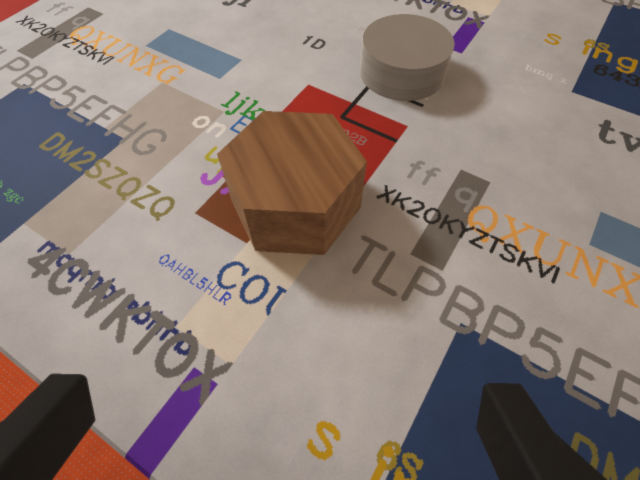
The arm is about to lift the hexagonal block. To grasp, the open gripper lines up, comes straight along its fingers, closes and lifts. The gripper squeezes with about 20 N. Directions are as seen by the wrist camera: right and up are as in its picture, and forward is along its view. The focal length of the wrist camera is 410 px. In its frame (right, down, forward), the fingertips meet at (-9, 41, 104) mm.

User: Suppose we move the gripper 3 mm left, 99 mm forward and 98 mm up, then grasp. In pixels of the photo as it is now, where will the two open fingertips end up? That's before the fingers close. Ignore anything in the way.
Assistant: (195, 123) and (394, 125)

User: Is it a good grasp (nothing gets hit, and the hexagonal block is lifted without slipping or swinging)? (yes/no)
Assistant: no

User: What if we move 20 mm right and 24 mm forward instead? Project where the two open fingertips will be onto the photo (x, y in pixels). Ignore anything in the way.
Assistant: (200, 368) and (513, 374)
